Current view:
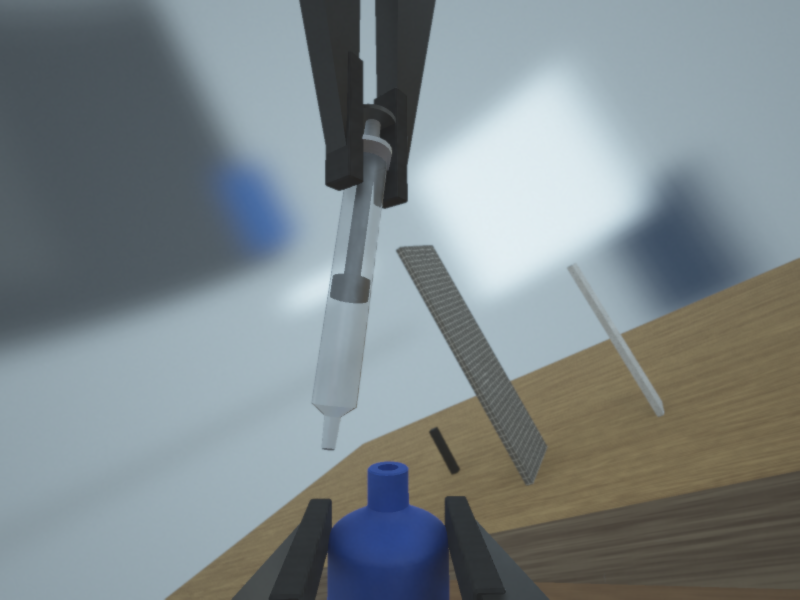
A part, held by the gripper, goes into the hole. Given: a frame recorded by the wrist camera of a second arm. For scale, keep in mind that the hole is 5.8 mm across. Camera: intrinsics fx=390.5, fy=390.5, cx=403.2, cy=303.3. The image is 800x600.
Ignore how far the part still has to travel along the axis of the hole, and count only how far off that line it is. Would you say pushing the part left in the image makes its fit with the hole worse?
Yes
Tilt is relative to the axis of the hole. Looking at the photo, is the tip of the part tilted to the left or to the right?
To the left.
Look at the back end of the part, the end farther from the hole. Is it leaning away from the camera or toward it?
Away
